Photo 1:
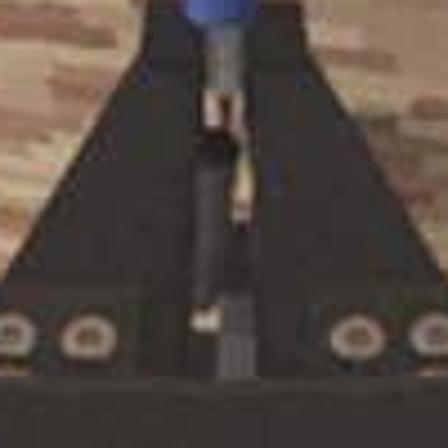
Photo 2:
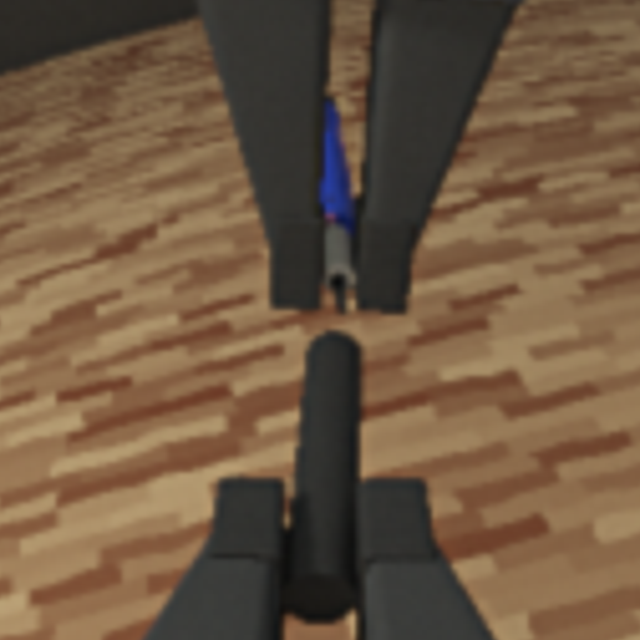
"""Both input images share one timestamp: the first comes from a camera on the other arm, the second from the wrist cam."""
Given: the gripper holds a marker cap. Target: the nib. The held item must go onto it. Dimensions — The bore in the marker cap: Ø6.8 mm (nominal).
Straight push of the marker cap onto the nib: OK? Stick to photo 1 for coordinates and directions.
No. Swing the marker cap's tail end 5° right, pivoting on its leading end. Shift the marker cap 1.6 mm right and 3.0 mm to the near side. Then push it straight on.

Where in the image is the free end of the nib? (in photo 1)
[225, 126]

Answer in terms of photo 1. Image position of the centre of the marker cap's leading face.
[215, 145]

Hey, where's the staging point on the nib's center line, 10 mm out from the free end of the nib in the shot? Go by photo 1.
[226, 164]

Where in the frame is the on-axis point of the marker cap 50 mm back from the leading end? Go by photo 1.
[197, 287]

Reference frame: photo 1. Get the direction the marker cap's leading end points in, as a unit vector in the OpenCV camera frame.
[0.08, -0.63, -0.77]

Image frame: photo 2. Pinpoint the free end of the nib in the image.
[342, 310]

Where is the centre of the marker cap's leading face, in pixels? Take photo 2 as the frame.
[334, 353]

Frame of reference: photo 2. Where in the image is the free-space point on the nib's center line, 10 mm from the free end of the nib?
[347, 342]

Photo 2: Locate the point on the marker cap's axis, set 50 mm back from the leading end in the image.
[320, 576]

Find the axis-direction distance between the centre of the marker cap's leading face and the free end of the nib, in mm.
8.8 mm

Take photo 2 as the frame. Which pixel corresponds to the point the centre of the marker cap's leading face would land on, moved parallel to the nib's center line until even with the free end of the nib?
[331, 325]

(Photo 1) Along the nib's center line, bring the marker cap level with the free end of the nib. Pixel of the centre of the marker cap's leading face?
[214, 111]
